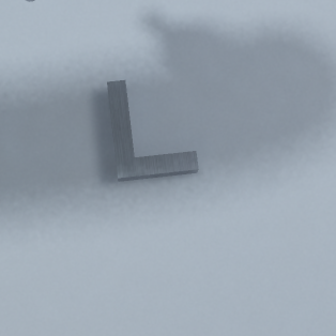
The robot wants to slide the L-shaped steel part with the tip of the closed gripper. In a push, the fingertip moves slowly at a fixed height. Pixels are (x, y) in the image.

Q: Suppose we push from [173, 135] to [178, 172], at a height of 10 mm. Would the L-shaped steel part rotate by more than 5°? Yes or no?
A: Yes
